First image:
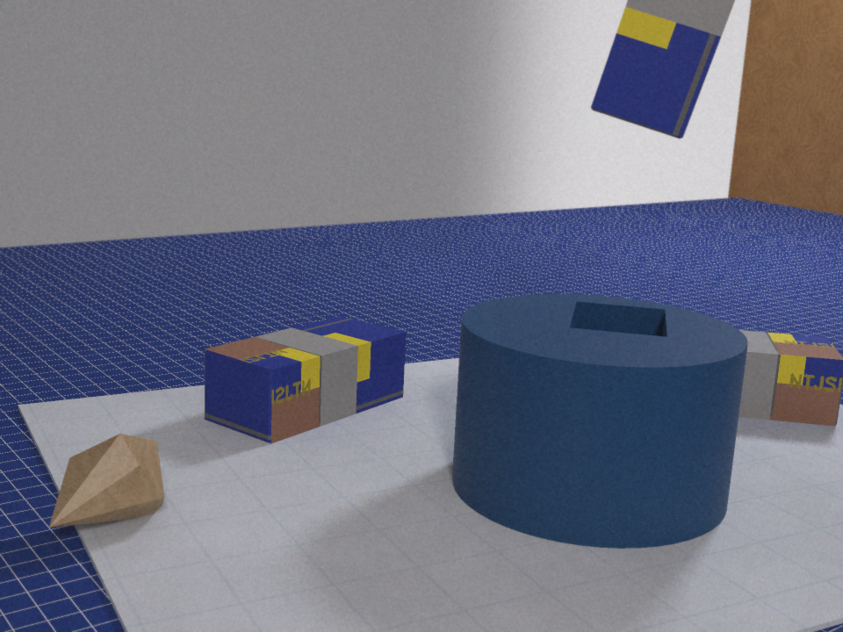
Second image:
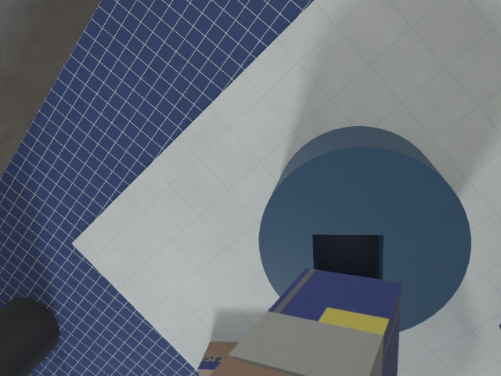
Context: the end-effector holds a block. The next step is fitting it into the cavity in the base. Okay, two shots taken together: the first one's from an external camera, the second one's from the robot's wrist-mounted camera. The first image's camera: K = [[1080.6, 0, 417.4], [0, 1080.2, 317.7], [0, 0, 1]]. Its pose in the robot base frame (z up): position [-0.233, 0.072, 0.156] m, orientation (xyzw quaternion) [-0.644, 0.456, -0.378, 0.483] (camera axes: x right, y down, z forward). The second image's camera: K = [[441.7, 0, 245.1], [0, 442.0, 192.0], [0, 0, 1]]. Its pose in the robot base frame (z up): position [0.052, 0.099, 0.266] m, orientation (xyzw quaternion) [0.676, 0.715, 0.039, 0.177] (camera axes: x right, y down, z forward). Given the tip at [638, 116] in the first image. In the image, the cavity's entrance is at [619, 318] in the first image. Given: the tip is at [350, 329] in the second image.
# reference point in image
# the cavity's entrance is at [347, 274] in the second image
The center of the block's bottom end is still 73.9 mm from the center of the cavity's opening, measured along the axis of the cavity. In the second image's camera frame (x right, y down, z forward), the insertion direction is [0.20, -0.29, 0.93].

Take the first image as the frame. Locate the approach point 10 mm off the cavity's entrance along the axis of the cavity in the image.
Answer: [621, 291]
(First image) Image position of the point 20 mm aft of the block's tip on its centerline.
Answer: [659, 58]
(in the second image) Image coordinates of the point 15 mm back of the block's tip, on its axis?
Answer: [339, 353]
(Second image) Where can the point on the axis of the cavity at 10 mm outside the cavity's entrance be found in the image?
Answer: [348, 284]
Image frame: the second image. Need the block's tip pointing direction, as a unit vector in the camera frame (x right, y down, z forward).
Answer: [0.44, -0.21, 0.87]
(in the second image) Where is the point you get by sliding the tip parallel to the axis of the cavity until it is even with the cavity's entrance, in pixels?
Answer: [347, 241]
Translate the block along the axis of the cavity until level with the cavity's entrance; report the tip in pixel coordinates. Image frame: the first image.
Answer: [618, 330]
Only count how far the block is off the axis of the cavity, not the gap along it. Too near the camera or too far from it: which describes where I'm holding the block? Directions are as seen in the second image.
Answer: Too near the camera.
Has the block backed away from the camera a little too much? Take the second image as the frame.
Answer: No
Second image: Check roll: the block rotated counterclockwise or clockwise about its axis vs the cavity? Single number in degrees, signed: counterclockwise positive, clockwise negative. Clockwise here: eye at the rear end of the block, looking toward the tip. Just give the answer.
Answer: -1
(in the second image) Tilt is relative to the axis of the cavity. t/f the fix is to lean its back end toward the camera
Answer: false
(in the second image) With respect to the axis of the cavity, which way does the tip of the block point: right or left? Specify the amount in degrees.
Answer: 14 deg right
